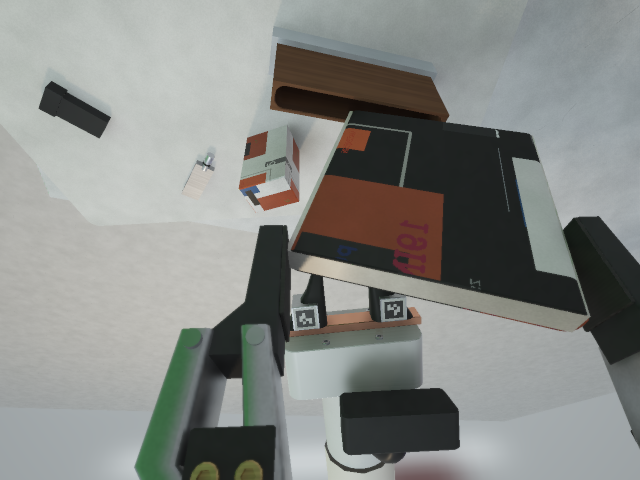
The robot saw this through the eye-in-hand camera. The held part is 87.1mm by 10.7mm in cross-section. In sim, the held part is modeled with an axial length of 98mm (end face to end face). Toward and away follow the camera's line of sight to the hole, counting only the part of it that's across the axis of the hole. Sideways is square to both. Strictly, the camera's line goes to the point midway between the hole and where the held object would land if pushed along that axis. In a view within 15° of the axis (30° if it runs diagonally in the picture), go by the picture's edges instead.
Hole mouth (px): [361, 112]
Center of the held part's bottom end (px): [435, 131]
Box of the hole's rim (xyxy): [276, 87, 440, 134]
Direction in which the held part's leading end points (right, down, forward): [0.27, -0.70, 0.66]
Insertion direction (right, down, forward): [-0.03, -0.79, 0.62]
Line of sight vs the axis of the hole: 32°
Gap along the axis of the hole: 13.6 mm
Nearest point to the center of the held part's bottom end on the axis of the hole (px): [364, 127]
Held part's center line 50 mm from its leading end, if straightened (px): [467, 204]
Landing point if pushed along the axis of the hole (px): [429, 115]

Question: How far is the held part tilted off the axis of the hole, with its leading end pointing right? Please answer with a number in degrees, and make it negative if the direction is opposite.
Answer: 14

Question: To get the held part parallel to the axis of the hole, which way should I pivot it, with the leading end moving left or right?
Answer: Left

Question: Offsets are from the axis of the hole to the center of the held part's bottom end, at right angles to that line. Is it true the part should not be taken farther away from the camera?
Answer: Yes

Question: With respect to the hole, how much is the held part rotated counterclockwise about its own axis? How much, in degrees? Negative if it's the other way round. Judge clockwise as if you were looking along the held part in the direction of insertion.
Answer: 13

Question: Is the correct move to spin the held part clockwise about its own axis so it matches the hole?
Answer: Yes

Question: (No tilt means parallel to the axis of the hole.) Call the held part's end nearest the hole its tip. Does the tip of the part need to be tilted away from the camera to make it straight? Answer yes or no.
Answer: no

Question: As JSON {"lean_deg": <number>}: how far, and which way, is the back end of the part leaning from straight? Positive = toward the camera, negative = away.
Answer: {"lean_deg": 12}
